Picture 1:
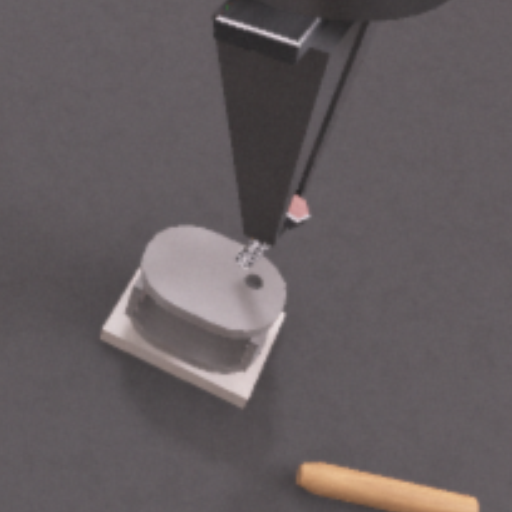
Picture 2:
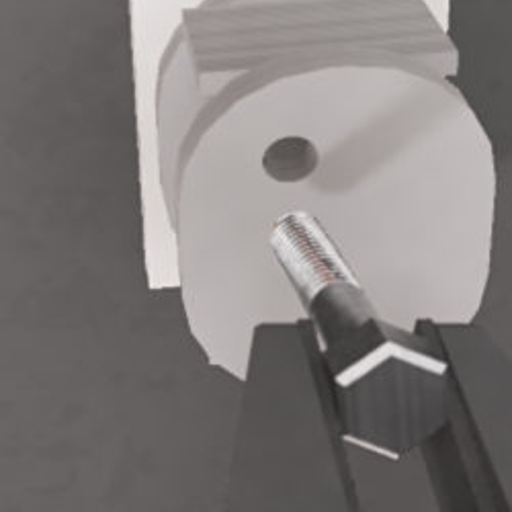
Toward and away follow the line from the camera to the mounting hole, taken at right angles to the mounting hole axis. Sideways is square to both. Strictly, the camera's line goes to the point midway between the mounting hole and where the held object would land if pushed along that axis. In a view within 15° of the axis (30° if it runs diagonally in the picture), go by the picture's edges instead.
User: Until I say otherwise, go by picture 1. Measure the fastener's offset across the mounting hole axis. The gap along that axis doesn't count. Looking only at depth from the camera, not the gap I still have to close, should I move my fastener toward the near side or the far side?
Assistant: Toward the near side.
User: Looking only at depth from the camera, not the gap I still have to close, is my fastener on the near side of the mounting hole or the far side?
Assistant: It's on the far side.
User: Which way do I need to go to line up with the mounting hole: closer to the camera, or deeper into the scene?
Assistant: Closer to the camera.
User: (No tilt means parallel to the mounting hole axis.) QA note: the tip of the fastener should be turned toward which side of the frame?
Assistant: Right
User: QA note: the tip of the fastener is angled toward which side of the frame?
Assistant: Left
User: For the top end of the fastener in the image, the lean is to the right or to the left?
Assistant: right
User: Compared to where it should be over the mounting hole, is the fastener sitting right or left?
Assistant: left
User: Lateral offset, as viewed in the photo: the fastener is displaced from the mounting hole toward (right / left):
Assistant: Left
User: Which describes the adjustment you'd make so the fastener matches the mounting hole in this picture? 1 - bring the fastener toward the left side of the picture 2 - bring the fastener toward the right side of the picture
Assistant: 2
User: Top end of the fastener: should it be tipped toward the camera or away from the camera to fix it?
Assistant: away
